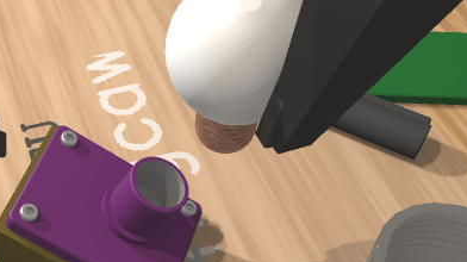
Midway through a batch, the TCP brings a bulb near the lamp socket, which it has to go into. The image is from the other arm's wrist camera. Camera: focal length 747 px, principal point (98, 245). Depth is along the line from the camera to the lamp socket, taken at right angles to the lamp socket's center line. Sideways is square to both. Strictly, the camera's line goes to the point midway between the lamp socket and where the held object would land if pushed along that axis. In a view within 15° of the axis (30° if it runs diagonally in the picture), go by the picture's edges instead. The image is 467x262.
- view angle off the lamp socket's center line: 40°
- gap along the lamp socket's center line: 43 mm
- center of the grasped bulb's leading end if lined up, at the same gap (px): (225, 109)

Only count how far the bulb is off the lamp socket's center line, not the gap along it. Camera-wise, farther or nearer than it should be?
Nearer

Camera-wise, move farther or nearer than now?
Farther
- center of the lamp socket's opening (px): (160, 183)
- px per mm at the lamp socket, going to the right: 3.0

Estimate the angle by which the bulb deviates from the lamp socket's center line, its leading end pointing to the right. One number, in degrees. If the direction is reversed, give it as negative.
15

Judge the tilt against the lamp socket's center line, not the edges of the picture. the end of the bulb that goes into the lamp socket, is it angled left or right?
right
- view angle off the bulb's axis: 29°
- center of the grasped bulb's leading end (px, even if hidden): (224, 127)
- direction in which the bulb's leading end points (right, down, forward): [0.06, 0.33, 0.94]
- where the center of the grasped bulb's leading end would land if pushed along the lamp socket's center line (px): (159, 200)

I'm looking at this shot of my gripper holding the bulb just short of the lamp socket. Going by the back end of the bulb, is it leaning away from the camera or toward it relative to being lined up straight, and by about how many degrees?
Toward the camera, 21°

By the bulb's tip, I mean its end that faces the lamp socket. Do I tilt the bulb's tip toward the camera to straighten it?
Yes.
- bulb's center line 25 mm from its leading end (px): (234, 79)
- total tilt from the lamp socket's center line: 26°
